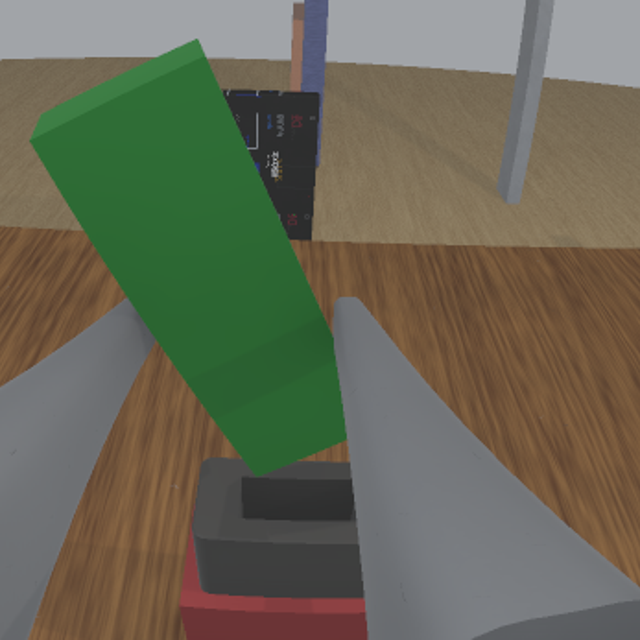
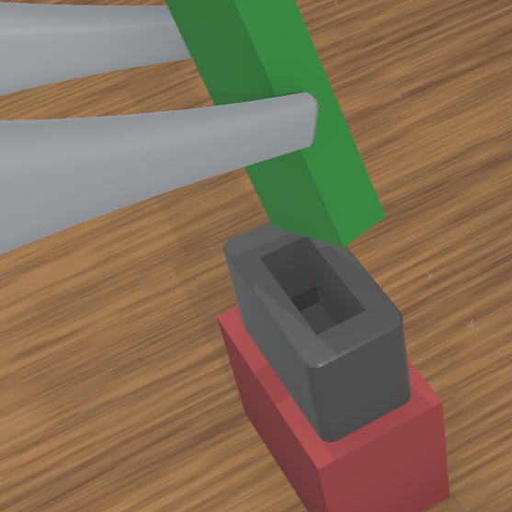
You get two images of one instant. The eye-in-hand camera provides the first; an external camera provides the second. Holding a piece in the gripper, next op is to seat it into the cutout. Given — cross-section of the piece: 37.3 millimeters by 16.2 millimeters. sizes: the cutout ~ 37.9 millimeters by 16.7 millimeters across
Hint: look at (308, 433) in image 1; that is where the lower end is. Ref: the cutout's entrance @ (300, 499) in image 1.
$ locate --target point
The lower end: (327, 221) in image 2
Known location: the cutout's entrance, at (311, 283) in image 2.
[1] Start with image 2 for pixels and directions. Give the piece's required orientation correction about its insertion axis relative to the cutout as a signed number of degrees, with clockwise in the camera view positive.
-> 13°
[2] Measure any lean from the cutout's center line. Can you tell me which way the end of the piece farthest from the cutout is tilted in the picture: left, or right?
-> Left
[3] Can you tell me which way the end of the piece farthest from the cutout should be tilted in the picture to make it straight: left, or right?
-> Right
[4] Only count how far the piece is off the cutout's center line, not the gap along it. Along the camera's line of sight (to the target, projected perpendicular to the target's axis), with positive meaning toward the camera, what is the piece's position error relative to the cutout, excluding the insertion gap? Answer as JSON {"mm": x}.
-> {"mm": -2}
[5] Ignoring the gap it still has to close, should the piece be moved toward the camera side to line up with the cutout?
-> Yes
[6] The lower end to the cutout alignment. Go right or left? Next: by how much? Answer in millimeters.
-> 8 mm left
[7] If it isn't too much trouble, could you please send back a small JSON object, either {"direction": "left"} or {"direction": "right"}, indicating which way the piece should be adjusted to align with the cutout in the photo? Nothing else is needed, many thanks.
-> {"direction": "left"}
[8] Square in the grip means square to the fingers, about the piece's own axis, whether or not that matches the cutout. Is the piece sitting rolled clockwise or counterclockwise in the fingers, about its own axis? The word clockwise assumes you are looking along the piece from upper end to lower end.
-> Counterclockwise
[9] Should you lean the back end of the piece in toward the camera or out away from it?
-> toward
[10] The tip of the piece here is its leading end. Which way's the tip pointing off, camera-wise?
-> Toward the camera.
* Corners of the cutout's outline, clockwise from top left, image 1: (241, 476), (358, 479), (362, 521), (237, 518)
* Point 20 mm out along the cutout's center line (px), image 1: (303, 460)
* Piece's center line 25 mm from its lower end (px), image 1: (278, 382)
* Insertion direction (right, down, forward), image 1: [-0.03, 0.90, 0.44]
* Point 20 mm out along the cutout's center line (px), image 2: (302, 238)
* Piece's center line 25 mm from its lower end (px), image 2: (294, 147)
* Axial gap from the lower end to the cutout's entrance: 23 mm
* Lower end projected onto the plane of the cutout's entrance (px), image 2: (336, 274)
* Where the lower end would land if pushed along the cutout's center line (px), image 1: (304, 479)
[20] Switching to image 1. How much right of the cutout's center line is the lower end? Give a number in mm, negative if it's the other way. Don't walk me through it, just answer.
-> 1
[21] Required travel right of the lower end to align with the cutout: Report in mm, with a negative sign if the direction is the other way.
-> -1
